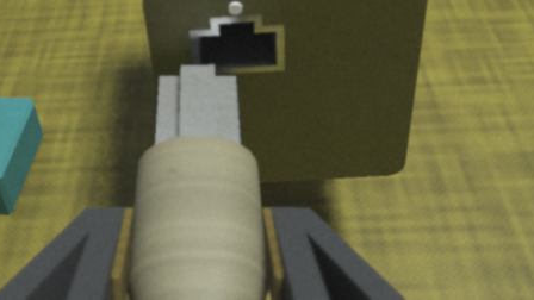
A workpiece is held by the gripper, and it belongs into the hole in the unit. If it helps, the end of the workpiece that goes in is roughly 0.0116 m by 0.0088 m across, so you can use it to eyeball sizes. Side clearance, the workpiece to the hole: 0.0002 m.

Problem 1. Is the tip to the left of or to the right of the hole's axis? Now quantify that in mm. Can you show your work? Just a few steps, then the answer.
Tip at (197, 90), hole at (238, 50)
Gap along the axis ≈ 3.7 mm
Pushed straight in, it lands at (197, 73)
Its miss has a component of 41.2 px left
Scale that way ≈ 6.35 px/mm
Offset = 41.2 / 6.35 = 6.5 mm
=> Left, 6.5 mm

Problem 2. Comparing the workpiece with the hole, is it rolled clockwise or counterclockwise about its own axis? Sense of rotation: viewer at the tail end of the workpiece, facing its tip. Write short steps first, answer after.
Across its tip, its midline runs from (160, 90) to (235, 90)
Matched to the hole, that would run from (160, 92) to (235, 88)
So it's rolled about 5° clockwise
=> Clockwise

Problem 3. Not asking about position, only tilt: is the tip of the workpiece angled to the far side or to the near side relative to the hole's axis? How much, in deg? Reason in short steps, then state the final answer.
Tip at (197, 90)
30 mm back along its center line: (197, 267)
If it were straight, that would be at (197, 267)
The difference has a component of 0.4 px to the far side
At about 4.83 px/mm, that's 0.4 / 4.83 = 0.1 mm
Its tail end leans asin(0.1 / 30) = 0° that way
=> 0°

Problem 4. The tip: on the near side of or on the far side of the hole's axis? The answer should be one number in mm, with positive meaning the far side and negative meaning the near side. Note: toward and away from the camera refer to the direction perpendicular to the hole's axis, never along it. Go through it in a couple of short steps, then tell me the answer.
Tip at (197, 90), hole at (238, 50)
Gap along the axis ≈ 3.7 mm
Pushed straight in, it lands at (197, 73)
Its miss has a component of 21.6 px to the far side
Scale that way ≈ 4.74 px/mm
Offset = 21.6 / 4.74 = 4.6 mm
=> 4.6

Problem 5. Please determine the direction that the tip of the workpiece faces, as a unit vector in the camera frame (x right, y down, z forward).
[0.00, -0.58, 0.82]

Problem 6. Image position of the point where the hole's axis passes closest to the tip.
(239, 67)
